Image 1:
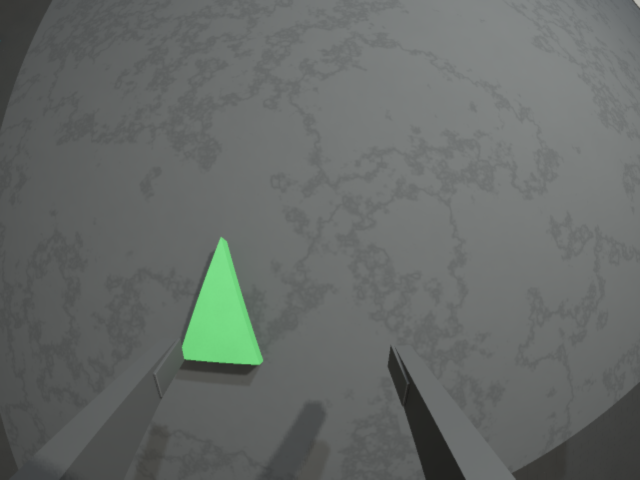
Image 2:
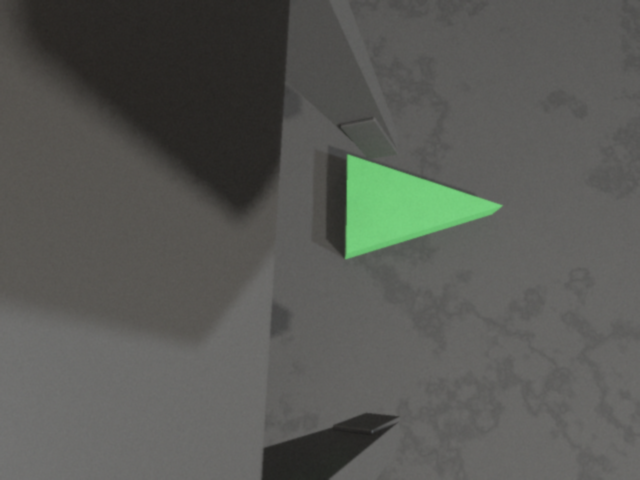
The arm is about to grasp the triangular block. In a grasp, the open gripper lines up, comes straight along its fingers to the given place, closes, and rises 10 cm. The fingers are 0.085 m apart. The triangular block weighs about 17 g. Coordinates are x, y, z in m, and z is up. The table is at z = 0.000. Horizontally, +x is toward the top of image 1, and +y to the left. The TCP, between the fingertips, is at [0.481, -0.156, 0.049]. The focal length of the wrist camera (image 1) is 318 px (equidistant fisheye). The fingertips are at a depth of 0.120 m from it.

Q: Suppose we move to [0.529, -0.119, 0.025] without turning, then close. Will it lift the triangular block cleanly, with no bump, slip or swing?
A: No

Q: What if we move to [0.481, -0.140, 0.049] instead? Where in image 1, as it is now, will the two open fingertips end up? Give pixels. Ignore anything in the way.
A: [150, 345] and [350, 357]

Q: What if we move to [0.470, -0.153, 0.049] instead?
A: [177, 375] and [381, 383]

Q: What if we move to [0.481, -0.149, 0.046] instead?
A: [170, 347] and [370, 355]
